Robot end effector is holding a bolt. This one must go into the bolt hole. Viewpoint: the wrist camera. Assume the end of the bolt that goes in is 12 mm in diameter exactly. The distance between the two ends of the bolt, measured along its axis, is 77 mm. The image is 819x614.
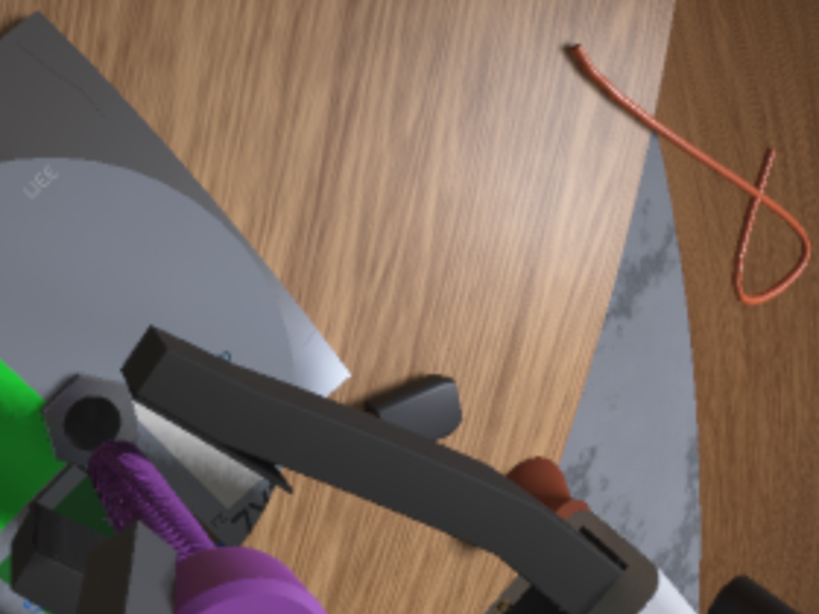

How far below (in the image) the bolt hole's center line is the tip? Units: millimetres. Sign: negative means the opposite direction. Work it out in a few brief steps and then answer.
Tip at (116, 466), bolt hole at (92, 423)
Gap along the axis ≈ 27.9 mm
Pushed straight in, it lands at (90, 427)
Its miss has a component of 3.3 px down in the image
Scale that way ≈ 4.1 px/mm
Offset = 3.3 / 4.1 = 0.8 mm
=> +0.8
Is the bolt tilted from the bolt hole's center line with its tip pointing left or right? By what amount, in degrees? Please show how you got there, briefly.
Tip at (116, 466)
50 mm back along its center line: (182, 573)
If it were straight, that would be at (193, 584)
The difference has a component of 9.9 px left
At about 6.9 px/mm, that's 9.9 / 6.9 = 1.4 mm
Its tail end leans asin(1.4 / 50) = 2° that way, so its tip points right
=> 2° right
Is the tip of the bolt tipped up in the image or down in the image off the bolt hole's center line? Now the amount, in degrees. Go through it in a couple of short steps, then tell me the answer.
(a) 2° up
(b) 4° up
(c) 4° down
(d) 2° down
Tip at (116, 466)
50 mm back along its center line: (182, 573)
If it were straight, that would be at (193, 584)
The difference has a component of 12.5 px up in the image
At about 6.21 px/mm, that's 12.5 / 6.21 = 2.0 mm
Its tail end leans asin(2.0 / 50) = 2° that way, so its tip points down in the image
=> d
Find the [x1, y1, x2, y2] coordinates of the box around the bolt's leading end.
[87, 438, 144, 493]
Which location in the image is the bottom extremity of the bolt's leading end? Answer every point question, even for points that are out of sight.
(118, 493)
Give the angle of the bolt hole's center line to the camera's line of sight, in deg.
20
